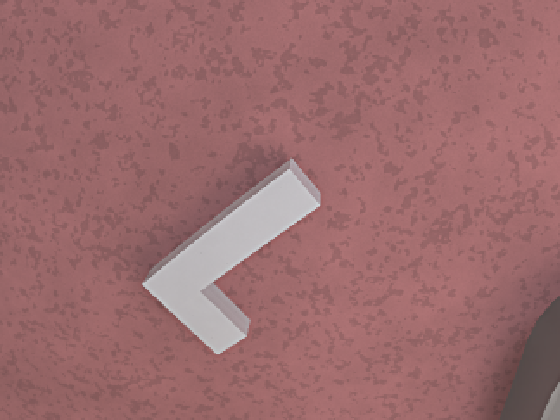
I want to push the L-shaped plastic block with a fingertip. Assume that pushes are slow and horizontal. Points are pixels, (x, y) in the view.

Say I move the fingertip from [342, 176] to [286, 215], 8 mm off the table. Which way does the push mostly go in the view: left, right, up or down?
left

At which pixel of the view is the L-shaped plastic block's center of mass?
[222, 261]

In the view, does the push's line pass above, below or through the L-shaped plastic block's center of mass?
Through it

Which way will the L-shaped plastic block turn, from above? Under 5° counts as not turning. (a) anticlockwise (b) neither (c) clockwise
b
